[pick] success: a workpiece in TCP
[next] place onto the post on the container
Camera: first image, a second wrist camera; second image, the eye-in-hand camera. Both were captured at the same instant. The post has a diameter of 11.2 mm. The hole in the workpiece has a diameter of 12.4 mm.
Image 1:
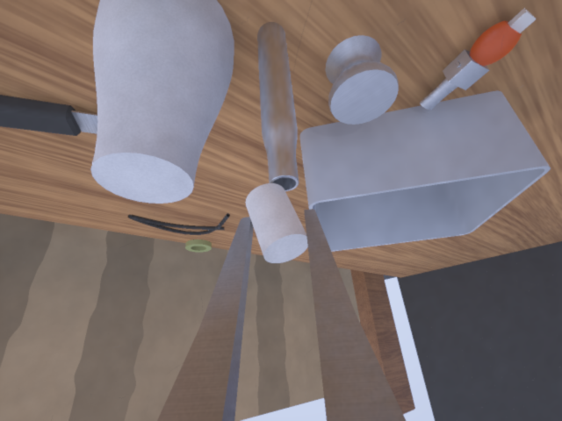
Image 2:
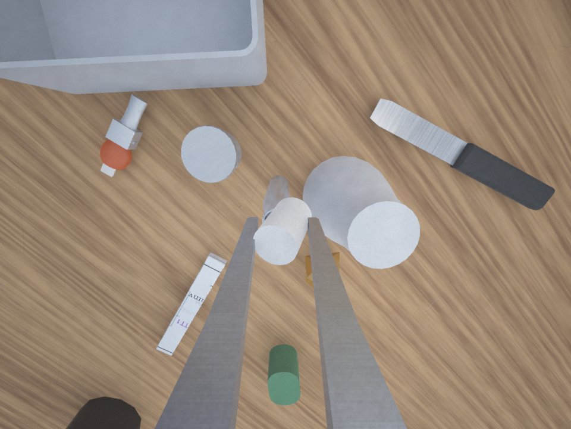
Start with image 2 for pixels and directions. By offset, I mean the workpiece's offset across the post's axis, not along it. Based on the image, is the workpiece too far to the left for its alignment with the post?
No
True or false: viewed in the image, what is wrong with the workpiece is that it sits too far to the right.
True
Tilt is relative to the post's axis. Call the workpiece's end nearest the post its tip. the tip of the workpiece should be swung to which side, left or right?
left
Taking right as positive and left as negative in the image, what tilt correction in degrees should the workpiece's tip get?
-17°
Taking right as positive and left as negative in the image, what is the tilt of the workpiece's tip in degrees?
17°
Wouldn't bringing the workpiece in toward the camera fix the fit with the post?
No
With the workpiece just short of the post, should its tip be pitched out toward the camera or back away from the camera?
Back away from the camera
